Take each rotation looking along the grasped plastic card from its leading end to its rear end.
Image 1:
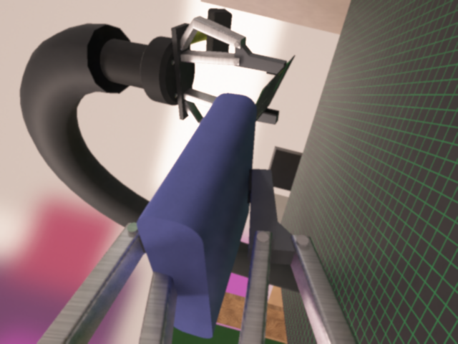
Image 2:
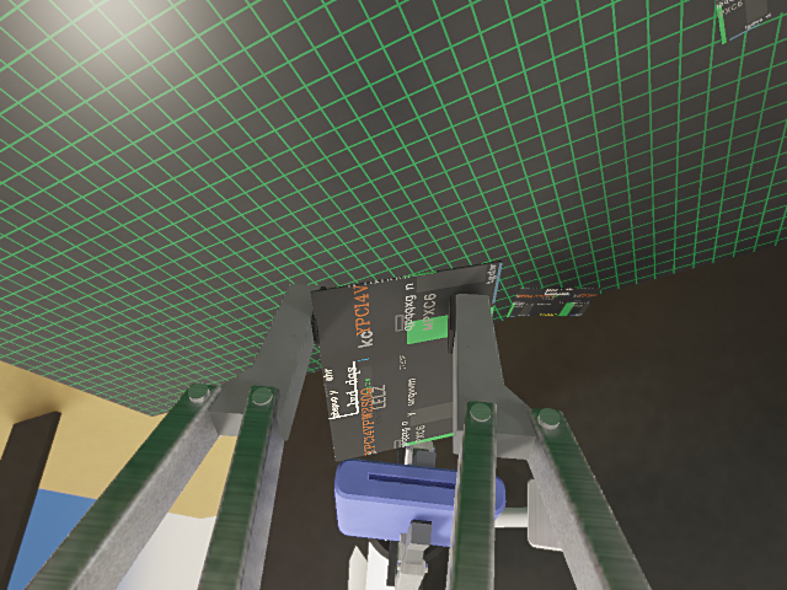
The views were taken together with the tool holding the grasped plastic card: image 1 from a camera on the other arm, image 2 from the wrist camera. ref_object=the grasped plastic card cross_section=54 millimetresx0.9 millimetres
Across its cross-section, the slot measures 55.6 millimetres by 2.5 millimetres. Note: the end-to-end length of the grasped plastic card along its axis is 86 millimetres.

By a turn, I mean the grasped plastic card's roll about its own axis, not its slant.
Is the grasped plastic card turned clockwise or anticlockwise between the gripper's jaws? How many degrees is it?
19° clockwise
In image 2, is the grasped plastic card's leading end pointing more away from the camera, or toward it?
Away
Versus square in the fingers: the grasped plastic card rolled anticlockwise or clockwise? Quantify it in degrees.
19° clockwise
